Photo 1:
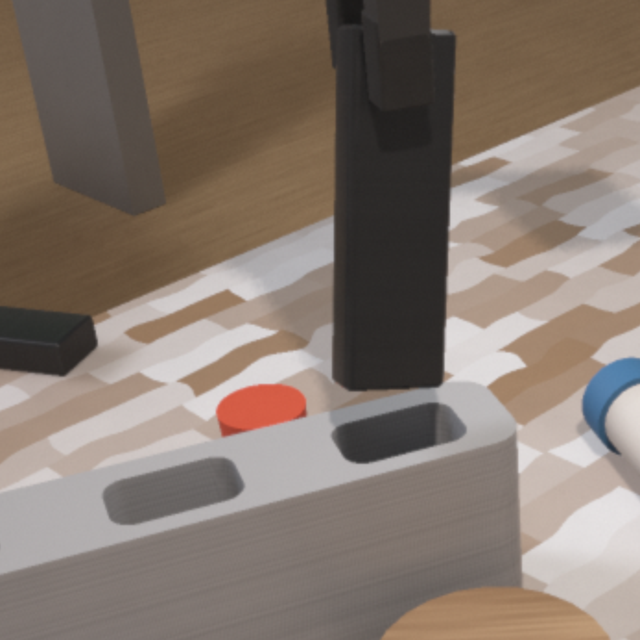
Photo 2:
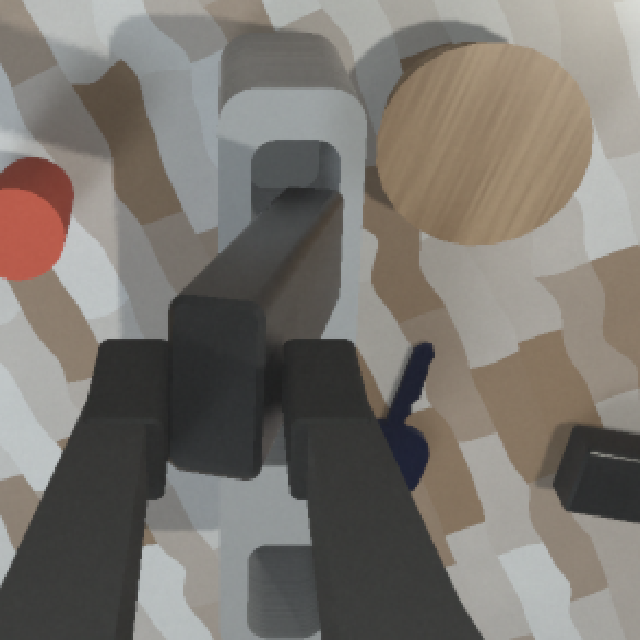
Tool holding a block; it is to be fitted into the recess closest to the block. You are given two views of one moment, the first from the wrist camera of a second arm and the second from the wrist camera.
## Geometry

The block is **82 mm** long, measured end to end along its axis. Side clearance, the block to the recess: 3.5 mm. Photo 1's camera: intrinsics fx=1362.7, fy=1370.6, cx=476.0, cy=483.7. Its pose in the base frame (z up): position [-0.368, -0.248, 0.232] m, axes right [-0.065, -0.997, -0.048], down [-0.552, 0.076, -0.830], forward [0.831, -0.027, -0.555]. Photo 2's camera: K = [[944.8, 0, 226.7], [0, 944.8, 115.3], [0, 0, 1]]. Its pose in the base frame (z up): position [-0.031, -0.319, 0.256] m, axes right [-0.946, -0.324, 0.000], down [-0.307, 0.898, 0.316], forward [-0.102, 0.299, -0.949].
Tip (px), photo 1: [387, 384]
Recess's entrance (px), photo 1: [398, 432]
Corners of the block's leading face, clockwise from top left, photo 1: [334, 381], [424, 377], [441, 387], [348, 391]
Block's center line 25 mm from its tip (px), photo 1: [390, 281]
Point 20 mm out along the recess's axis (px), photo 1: [392, 361]
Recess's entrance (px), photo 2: [295, 205]
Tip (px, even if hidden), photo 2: [311, 244]
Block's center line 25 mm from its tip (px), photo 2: [290, 275]
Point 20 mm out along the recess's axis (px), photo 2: [301, 243]
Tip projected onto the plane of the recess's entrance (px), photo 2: [305, 214]
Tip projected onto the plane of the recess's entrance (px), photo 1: [393, 439]

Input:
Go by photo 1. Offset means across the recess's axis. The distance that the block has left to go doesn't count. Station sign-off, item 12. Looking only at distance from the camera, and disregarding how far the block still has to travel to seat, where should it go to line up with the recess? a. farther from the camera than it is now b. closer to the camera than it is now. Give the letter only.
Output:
a

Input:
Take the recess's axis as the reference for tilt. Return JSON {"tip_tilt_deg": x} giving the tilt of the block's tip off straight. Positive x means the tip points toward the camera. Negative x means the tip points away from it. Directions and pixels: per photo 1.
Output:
{"tip_tilt_deg": 17}

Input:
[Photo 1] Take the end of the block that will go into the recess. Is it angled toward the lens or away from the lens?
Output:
Toward the lens

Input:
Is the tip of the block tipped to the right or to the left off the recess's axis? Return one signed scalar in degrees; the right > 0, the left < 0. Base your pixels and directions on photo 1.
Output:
-7

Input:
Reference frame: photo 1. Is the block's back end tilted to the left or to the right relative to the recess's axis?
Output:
Right

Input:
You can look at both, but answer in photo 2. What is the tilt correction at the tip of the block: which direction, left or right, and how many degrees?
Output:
Left, 12°
